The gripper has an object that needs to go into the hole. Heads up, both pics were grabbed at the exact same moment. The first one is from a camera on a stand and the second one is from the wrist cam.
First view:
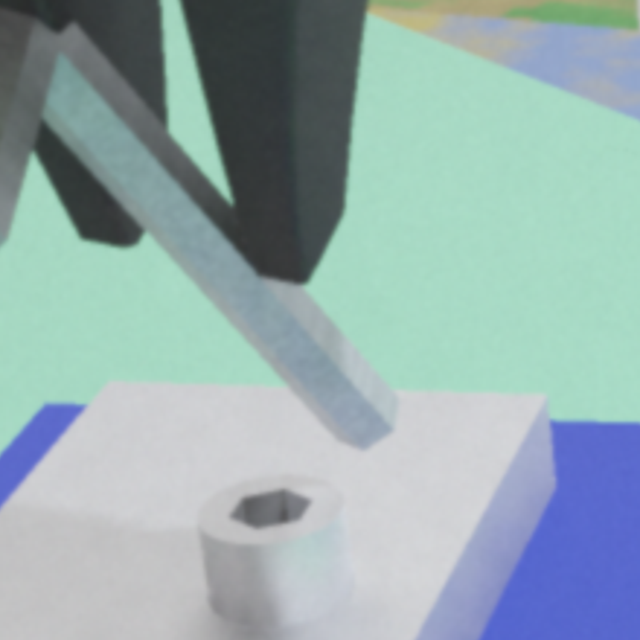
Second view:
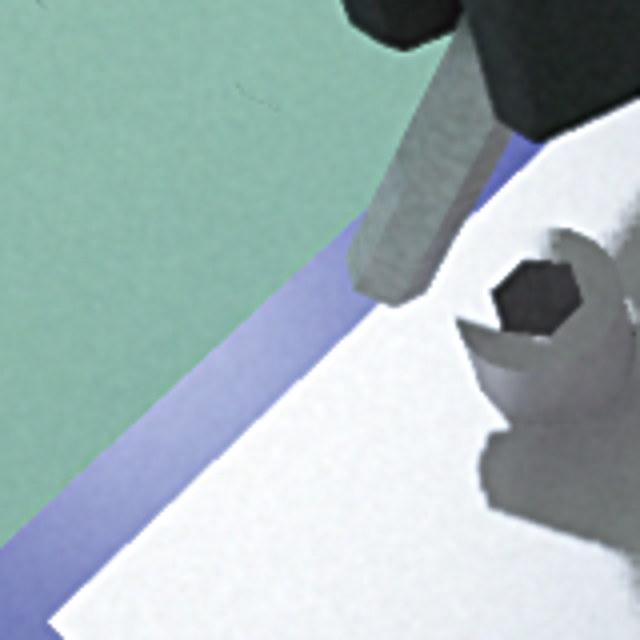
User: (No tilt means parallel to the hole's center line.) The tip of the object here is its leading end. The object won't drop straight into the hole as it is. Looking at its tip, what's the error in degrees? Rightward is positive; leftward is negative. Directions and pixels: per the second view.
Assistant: -34°
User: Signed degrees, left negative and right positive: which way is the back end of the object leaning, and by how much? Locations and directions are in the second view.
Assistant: +34°
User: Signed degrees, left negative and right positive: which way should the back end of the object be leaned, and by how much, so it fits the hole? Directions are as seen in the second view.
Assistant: -34°
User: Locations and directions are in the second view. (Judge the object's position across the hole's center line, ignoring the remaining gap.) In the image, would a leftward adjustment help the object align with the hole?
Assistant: No
